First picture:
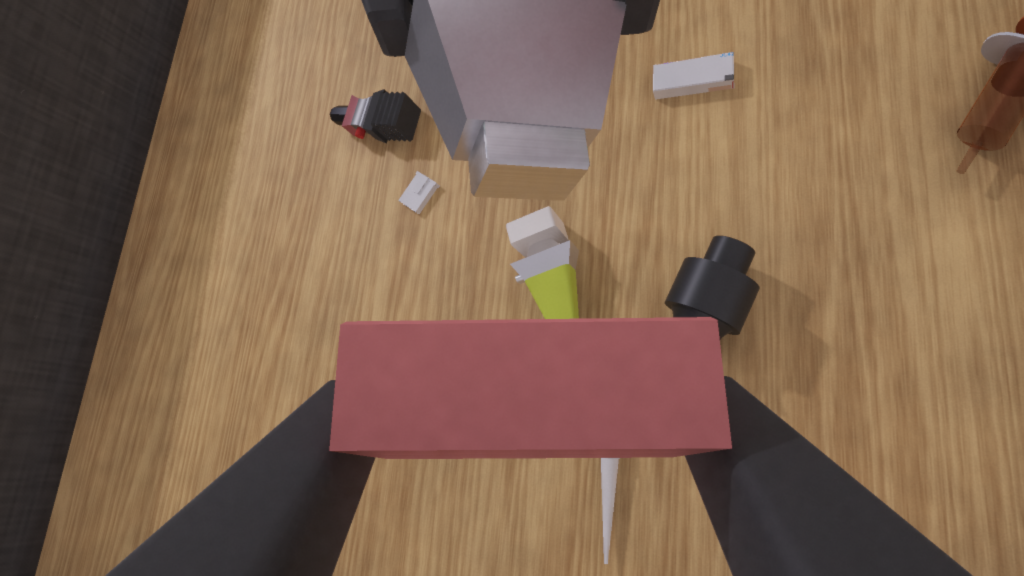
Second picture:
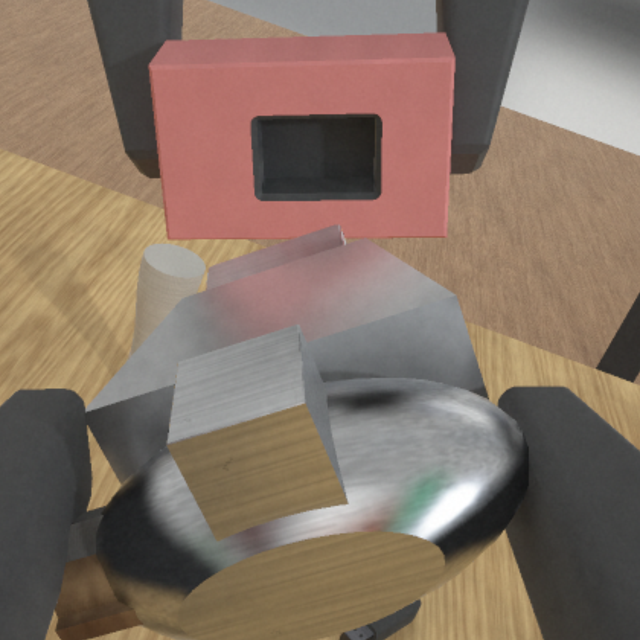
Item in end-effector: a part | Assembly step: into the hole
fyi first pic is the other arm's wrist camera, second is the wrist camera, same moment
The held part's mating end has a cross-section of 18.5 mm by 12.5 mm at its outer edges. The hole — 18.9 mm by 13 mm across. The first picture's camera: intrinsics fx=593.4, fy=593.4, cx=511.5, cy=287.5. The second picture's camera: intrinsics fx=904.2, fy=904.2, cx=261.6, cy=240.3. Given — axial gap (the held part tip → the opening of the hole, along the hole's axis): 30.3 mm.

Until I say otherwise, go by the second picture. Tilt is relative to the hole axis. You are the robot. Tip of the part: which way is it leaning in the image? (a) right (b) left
b

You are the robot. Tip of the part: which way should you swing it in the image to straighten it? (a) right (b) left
a

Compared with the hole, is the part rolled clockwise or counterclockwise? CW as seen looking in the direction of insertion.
Counterclockwise
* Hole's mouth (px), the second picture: (316, 158)

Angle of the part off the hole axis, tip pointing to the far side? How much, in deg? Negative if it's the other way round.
1
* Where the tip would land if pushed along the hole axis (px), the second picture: (299, 192)
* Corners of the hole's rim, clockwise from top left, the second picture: (256, 121), (376, 119), (375, 194), (260, 196)
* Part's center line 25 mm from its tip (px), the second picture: (295, 391)
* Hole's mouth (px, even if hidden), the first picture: (512, 345)
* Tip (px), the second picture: (288, 282)
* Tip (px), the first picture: (529, 183)
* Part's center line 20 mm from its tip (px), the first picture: (518, 87)

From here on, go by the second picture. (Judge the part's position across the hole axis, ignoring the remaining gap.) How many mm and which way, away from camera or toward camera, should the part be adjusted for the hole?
6.2 mm toward the camera.

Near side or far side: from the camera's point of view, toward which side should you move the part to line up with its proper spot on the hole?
Near side
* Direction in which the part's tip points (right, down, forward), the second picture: [-0.01, -0.44, 0.90]
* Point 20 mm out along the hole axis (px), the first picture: (511, 224)
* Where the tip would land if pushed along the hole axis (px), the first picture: (532, 352)

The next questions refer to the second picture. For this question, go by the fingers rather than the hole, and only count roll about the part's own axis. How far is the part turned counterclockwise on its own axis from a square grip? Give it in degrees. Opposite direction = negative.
19
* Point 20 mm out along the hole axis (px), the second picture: (312, 210)

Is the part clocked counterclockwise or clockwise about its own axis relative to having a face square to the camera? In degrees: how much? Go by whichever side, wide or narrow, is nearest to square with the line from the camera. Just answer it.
16 degrees counterclockwise

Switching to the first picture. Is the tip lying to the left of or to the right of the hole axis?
Right
